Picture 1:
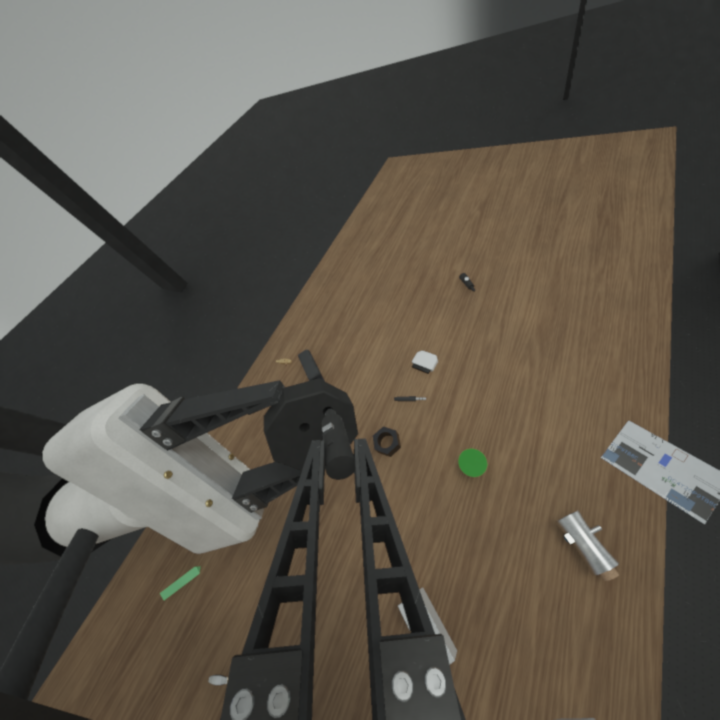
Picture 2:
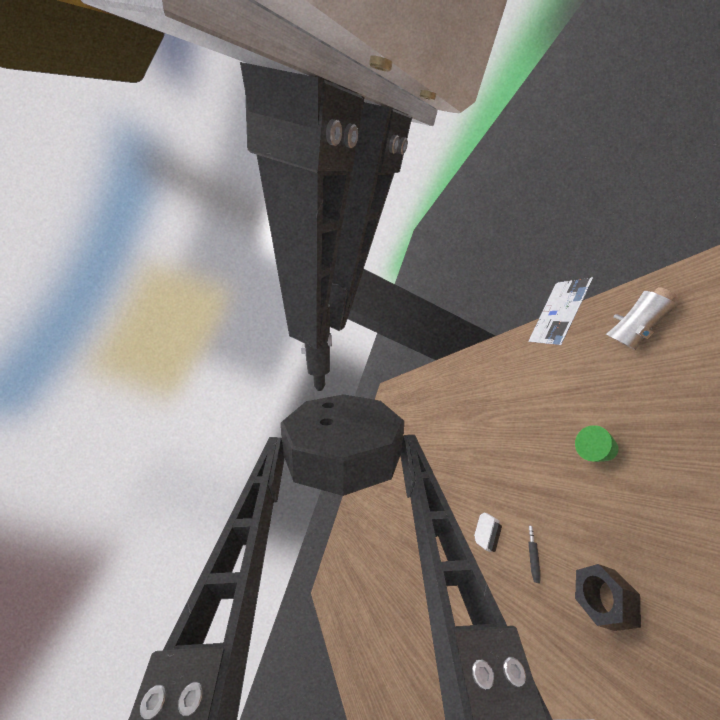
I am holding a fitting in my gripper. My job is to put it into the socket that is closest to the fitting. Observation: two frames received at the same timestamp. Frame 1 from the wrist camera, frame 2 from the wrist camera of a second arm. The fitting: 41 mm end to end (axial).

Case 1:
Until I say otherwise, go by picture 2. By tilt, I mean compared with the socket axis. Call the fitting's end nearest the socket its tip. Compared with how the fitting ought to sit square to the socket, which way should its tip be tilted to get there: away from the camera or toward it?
Toward it
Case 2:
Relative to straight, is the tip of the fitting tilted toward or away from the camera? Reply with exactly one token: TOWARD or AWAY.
AWAY
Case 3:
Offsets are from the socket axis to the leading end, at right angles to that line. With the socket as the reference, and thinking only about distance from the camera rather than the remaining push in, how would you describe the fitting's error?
Further from the camera than the target
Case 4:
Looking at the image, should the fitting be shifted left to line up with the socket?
No
